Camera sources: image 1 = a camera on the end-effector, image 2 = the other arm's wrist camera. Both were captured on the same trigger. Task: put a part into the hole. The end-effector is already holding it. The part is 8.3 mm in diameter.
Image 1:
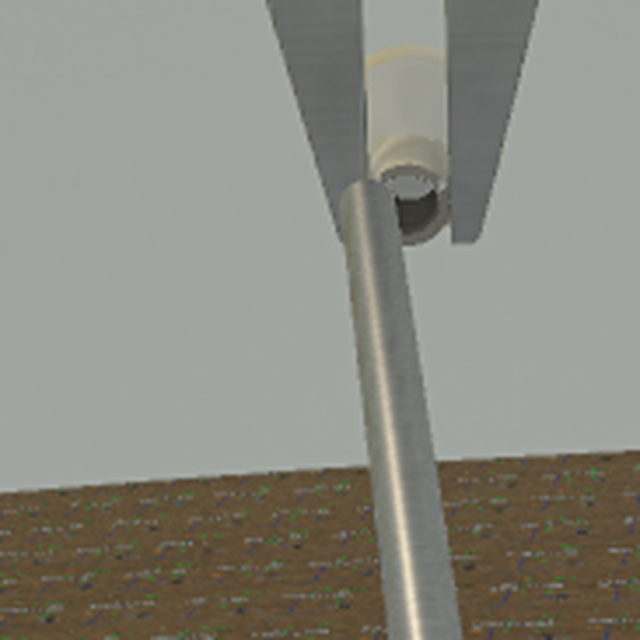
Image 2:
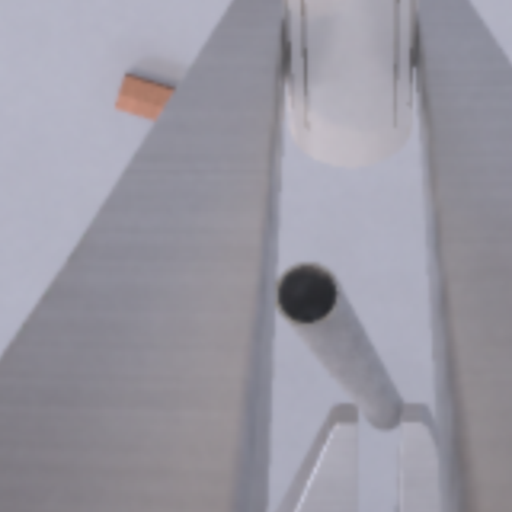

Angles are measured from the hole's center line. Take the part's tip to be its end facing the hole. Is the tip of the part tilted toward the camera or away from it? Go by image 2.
toward
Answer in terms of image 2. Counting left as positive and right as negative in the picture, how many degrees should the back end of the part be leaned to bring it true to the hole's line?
6.2°
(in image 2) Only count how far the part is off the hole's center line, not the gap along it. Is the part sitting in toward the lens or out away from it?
in
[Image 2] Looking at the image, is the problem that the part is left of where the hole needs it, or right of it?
It's left of it.
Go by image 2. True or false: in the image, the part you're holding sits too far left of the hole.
True
